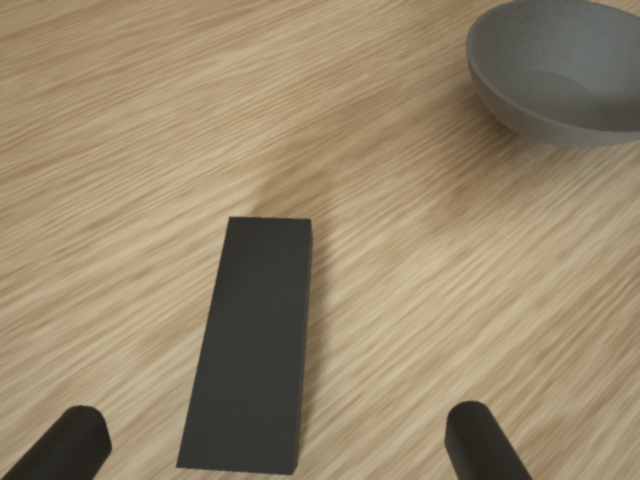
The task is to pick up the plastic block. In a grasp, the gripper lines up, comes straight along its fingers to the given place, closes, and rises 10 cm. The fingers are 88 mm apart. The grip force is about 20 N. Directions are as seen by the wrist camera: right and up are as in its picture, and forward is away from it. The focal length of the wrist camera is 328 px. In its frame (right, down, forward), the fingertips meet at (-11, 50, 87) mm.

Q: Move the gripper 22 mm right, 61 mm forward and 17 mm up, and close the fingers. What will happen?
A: A finger hits the plastic block on the way in.

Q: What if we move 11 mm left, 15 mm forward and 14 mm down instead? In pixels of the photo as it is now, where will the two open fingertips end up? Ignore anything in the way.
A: (106, 445) and (388, 442)
